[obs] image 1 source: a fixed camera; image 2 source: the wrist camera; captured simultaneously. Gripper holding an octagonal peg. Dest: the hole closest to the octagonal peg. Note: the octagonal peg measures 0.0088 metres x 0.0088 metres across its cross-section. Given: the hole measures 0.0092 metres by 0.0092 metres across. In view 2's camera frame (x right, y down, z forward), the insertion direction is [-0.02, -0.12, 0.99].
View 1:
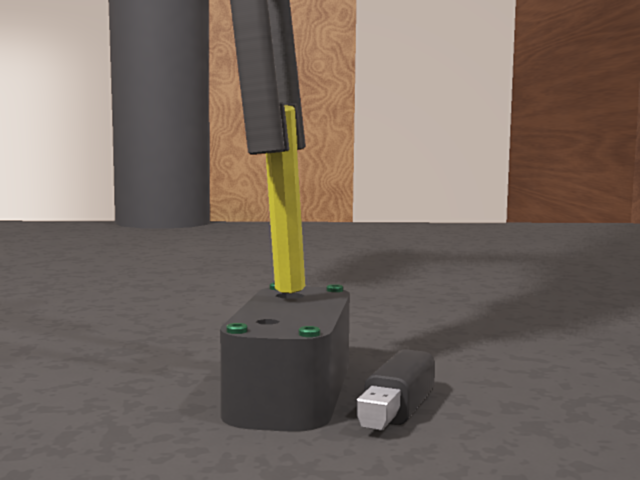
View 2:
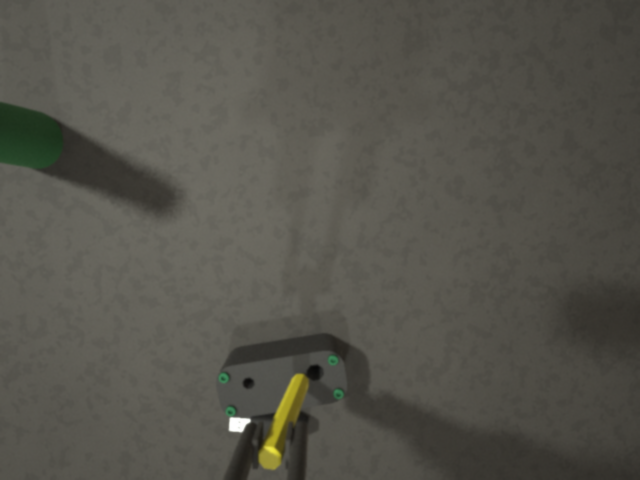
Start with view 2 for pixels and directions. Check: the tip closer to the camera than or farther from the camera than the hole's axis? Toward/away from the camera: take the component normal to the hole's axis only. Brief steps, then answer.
View 2: tip at (300, 381), hole at (315, 372)
View 1: tip at (290, 289), hole at (289, 295)
Let g be the gap along the axis, d the offset away from view 2's camera, and s the offset to the right in view 2
s ≈ -7.6 mm
In view 2 it looks 4.2 mm out along the axis: 0.47 g + 0.88 d + 0.04 s = 4.2
In view 1 it looks 2.1 mm out along the axis: 0.98 g - 0.07 d + 0.19 s = 2.1
Solving: g = 3.8 mm, d = 3.1 mm
=> Farther
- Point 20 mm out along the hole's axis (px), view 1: (290, 234)
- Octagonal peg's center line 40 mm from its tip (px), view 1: (282, 164)
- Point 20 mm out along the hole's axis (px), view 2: (315, 393)
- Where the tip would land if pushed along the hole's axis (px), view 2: (301, 377)
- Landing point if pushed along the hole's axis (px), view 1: (290, 300)

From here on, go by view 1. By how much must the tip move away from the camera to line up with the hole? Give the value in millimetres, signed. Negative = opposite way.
8.2

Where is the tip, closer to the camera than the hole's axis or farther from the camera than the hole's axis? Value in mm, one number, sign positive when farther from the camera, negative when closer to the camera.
-8.2
